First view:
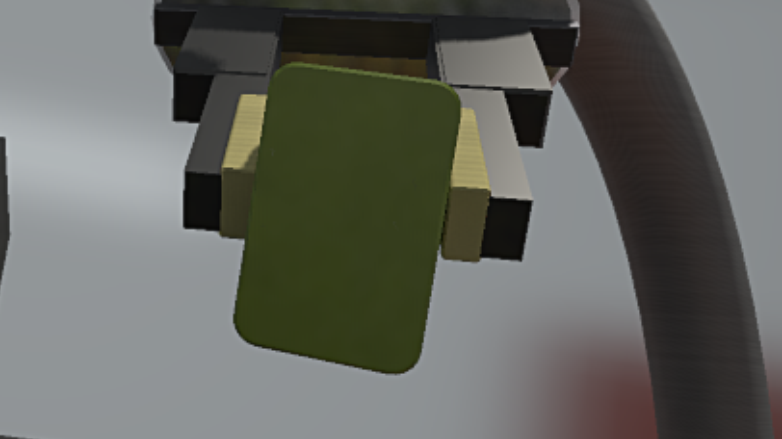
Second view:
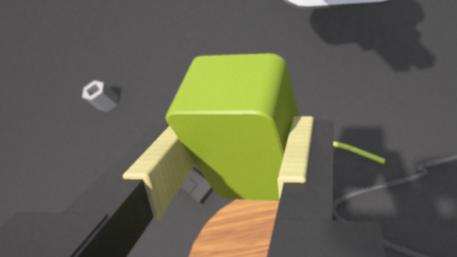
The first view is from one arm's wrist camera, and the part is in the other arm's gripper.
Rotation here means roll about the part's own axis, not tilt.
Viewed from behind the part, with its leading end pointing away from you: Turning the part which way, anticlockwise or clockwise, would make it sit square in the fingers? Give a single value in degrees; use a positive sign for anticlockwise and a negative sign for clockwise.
-4
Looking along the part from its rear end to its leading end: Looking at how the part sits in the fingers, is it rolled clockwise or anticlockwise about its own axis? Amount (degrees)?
anticlockwise, 4°
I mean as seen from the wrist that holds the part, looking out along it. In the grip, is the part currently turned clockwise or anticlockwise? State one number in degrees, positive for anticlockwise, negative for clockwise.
+4
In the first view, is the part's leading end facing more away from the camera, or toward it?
toward
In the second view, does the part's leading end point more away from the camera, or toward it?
away
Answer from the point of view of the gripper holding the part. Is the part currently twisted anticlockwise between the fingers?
yes
